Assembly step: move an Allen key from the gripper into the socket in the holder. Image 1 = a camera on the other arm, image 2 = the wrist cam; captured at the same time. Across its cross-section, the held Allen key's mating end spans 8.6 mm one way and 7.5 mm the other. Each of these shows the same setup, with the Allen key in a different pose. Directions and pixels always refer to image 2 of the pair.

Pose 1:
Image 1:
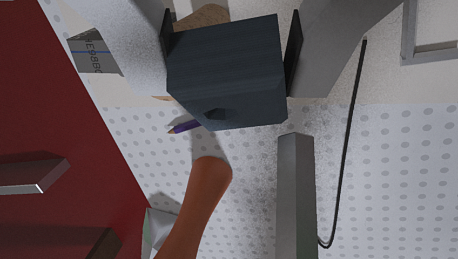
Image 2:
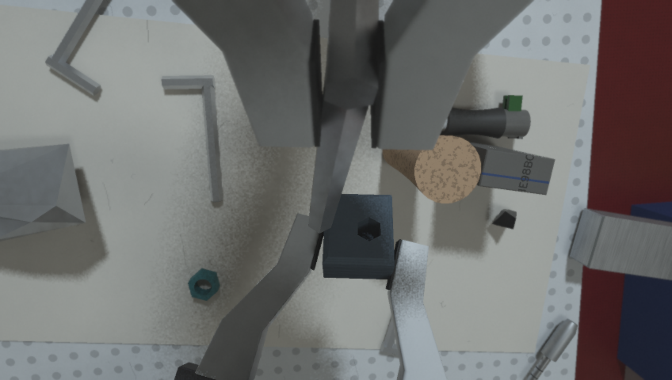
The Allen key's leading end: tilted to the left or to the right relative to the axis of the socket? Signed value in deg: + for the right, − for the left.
-6
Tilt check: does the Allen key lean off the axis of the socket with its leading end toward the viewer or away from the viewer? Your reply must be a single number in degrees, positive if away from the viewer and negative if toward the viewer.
10
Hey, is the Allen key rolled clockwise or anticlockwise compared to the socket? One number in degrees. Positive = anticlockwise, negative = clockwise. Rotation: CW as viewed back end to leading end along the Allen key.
0
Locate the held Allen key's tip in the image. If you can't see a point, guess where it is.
(319, 221)
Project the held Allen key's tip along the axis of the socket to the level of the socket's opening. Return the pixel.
(320, 231)

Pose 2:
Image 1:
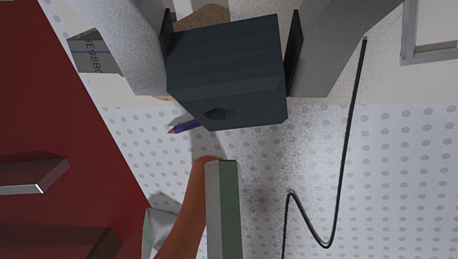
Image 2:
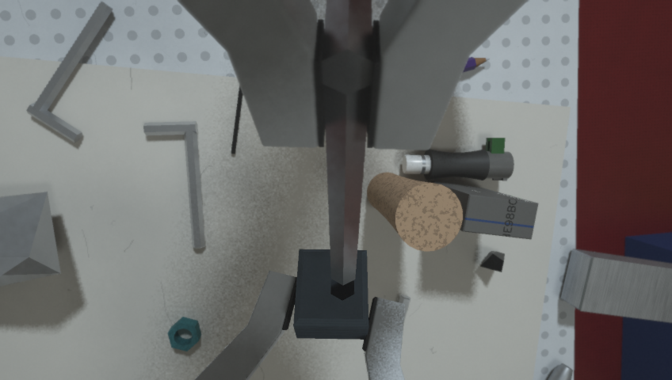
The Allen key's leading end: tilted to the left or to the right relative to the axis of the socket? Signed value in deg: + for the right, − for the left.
0
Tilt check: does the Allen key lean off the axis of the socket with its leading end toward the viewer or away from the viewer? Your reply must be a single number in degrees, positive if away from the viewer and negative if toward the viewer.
0
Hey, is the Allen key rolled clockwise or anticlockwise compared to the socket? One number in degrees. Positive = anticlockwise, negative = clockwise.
-1
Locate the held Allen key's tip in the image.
(343, 273)
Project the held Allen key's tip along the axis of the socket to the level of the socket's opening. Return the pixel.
(343, 287)

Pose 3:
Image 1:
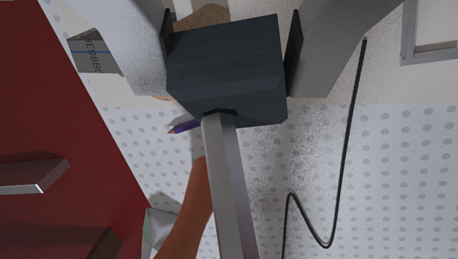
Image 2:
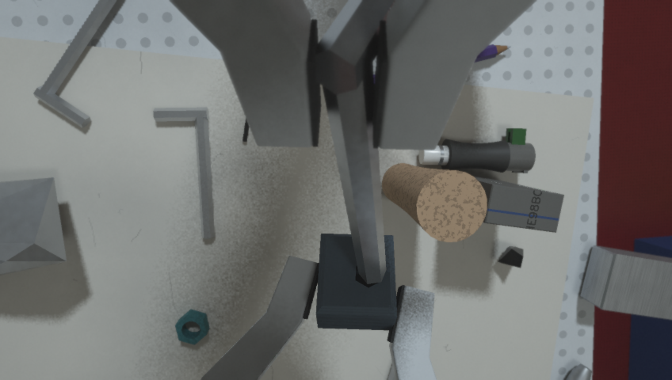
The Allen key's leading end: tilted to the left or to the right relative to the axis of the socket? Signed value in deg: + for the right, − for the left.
7
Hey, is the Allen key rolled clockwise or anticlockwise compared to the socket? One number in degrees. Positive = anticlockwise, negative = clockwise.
-22
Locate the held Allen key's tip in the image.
(372, 272)
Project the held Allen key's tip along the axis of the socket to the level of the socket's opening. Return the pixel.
(372, 273)

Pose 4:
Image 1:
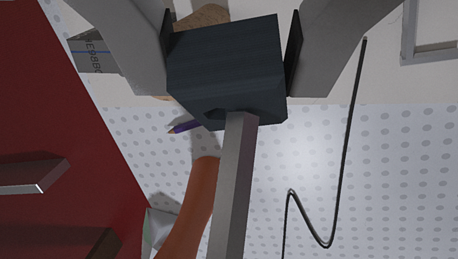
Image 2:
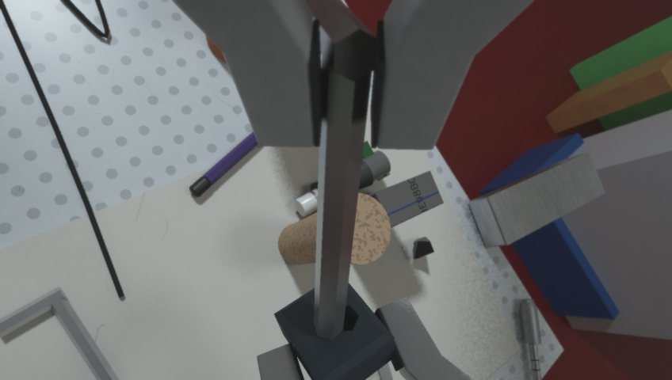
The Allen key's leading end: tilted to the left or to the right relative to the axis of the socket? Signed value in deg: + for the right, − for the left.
-10
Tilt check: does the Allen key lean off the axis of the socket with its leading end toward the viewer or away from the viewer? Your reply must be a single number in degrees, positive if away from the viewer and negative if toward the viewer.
-4
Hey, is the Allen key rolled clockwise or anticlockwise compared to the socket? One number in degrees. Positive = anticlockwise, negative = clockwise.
-16
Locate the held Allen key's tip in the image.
(328, 327)
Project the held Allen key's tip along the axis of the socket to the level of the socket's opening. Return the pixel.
(328, 328)
